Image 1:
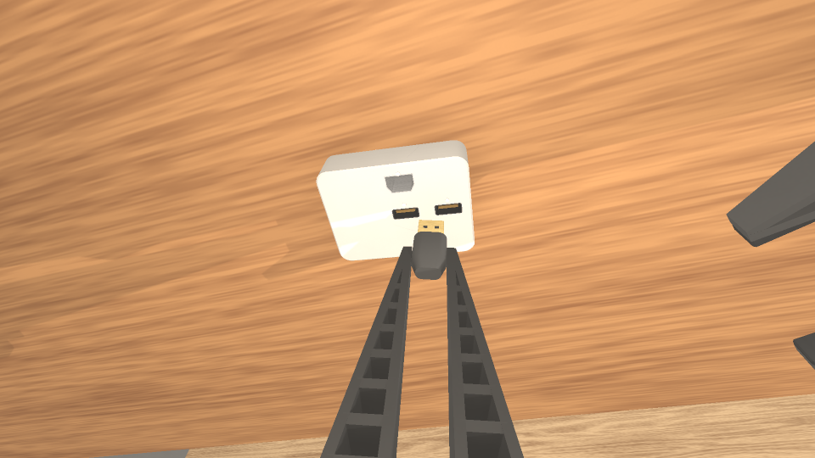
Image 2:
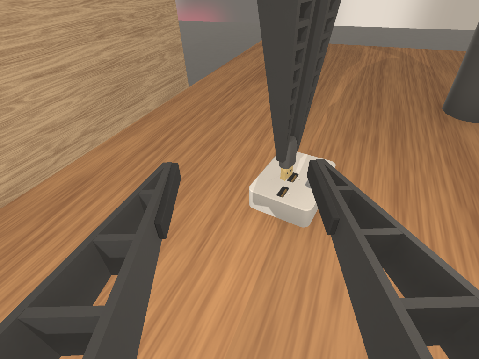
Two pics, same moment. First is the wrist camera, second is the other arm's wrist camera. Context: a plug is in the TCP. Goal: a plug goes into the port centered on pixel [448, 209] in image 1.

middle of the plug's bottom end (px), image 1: x=431, y=223
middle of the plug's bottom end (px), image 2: x=286, y=176
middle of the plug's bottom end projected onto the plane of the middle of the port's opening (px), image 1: x=431, y=213
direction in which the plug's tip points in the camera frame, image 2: [0.04, 0.80, 0.60]
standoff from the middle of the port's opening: 9.4 mm
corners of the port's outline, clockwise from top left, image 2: x=283, y=186, x=288, y=188, x=282, y=197, x=276, y=195
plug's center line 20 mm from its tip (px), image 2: x=287, y=155
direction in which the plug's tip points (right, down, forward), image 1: [0.09, -0.60, 0.80]
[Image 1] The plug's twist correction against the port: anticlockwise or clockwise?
The twist correction is anticlockwise.
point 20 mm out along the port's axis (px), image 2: x=284, y=172
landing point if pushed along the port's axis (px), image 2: x=285, y=185
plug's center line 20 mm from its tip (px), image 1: x=429, y=250
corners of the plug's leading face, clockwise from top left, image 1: x=418, y=219, x=444, y=220, x=443, y=228, x=418, y=227
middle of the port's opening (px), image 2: x=282, y=191
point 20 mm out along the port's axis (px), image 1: x=449, y=232
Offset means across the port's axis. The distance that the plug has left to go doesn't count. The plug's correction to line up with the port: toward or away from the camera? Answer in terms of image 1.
Toward
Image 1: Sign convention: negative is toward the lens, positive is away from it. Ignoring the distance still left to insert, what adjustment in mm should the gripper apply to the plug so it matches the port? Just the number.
-2.2
